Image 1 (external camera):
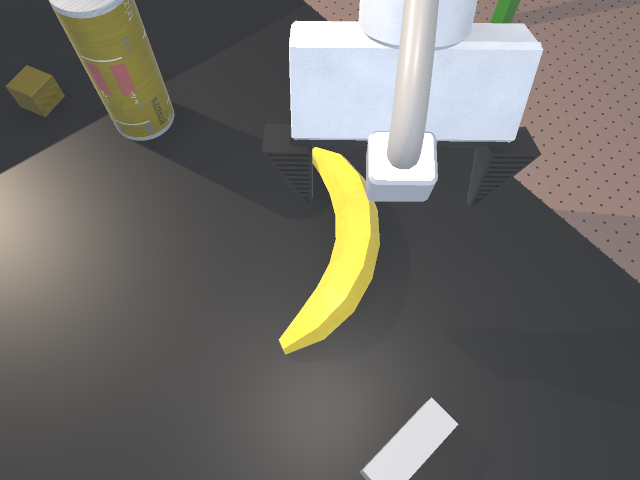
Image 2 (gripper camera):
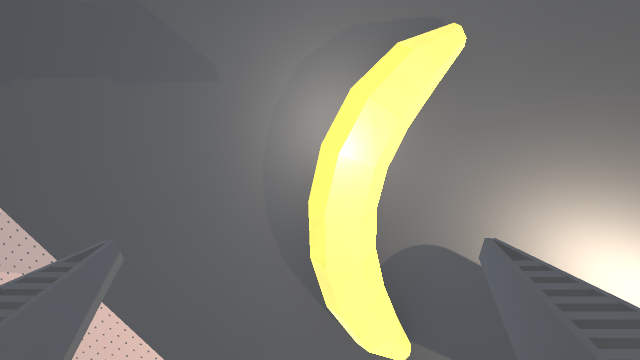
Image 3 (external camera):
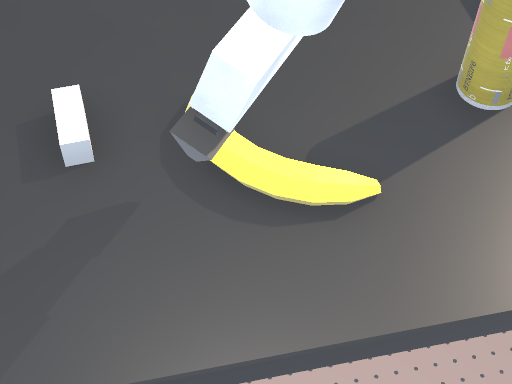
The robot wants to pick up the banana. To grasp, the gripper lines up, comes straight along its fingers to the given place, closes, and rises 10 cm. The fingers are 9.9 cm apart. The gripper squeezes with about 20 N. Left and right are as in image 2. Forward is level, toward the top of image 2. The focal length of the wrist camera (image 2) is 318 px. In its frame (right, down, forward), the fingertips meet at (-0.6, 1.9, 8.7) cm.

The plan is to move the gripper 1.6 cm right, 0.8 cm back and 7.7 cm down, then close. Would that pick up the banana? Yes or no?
Yes
